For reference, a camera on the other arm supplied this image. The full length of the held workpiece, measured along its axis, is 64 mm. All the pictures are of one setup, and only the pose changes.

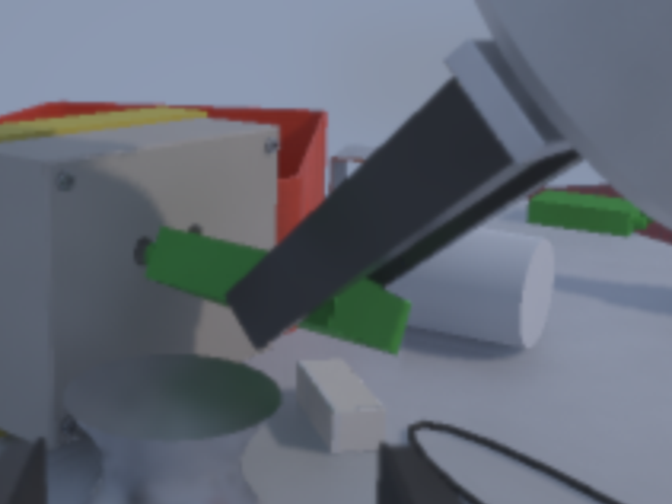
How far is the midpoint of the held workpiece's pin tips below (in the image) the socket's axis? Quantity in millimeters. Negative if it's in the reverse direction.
4.9

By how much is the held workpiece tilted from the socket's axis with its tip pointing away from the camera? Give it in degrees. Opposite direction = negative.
0

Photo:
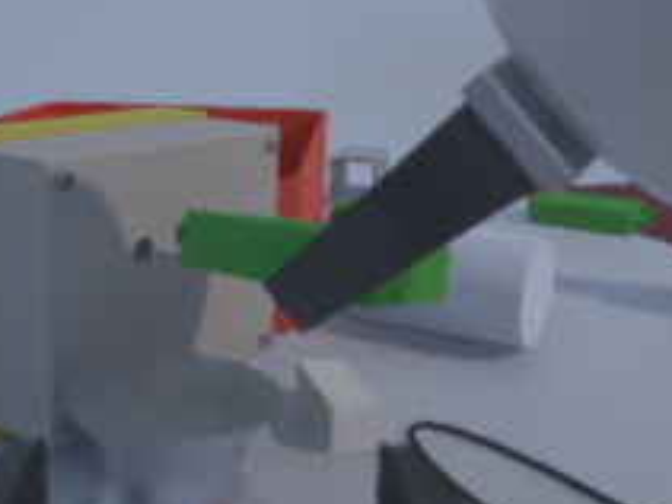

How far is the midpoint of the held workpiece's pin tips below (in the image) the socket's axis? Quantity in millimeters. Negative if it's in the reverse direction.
-5.0

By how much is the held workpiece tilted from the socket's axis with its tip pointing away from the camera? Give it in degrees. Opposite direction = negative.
0

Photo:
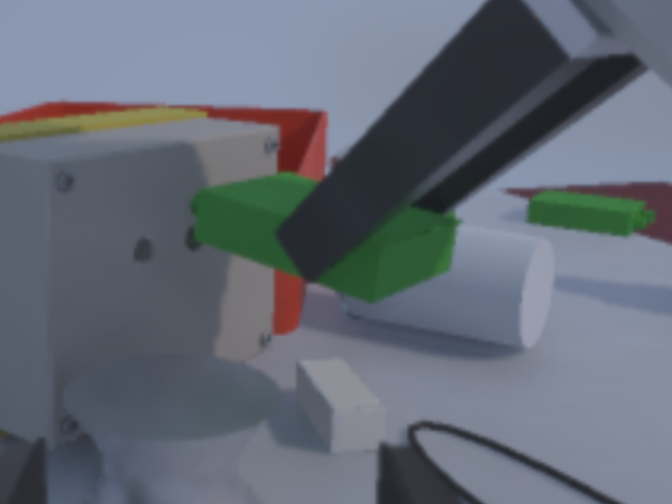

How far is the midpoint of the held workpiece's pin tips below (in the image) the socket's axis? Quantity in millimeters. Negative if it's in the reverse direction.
-15.9

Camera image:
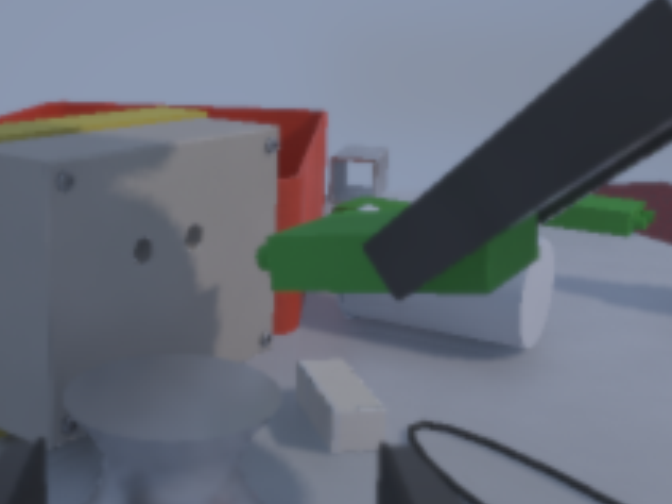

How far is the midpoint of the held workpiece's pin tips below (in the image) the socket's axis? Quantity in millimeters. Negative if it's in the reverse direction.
-5.0

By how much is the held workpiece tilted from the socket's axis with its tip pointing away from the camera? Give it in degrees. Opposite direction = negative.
-1

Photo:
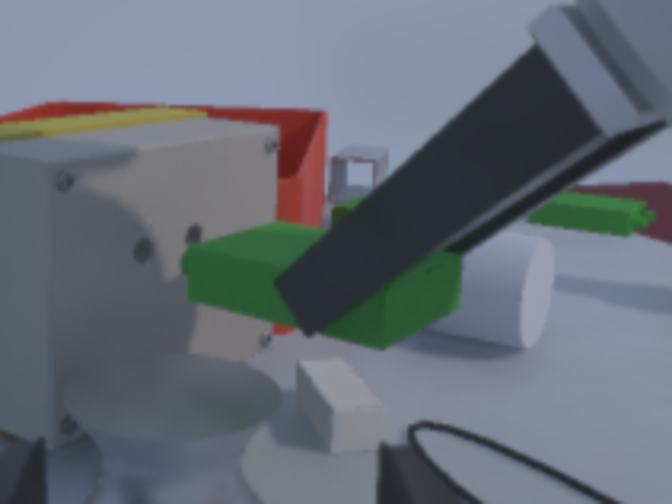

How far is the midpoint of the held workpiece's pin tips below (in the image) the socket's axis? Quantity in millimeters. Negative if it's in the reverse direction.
0.0

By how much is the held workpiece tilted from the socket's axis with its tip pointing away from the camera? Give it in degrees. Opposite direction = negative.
0

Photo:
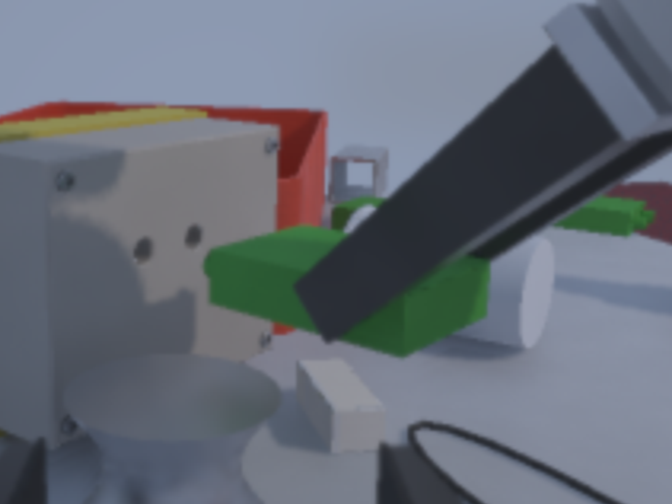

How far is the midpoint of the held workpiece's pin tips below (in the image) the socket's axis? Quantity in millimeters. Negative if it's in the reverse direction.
-0.6

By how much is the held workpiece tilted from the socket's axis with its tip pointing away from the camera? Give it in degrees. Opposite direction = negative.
3

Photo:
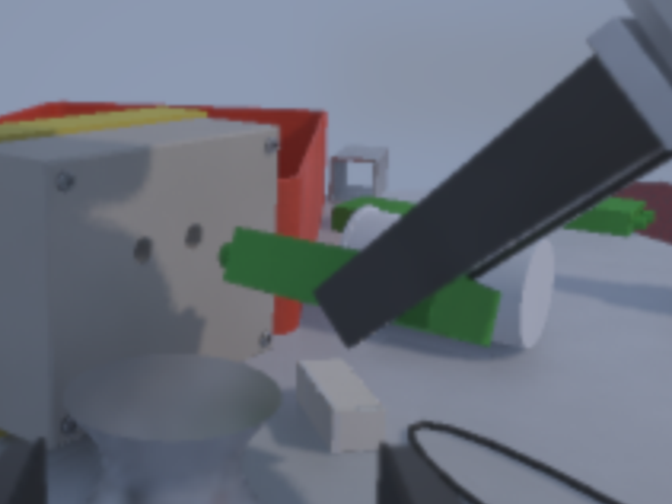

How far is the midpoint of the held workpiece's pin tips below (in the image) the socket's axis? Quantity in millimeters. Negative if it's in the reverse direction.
0.1

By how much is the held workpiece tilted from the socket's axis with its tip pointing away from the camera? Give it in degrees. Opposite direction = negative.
0

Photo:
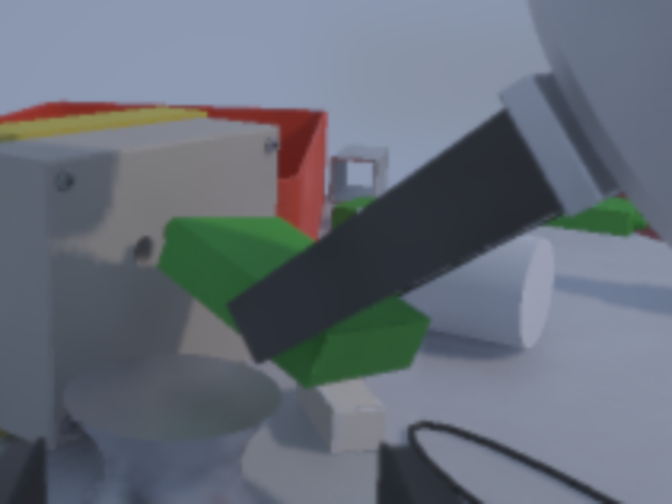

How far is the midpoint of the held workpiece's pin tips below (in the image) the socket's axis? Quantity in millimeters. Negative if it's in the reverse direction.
-6.4

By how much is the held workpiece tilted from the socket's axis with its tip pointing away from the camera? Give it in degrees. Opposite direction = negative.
5
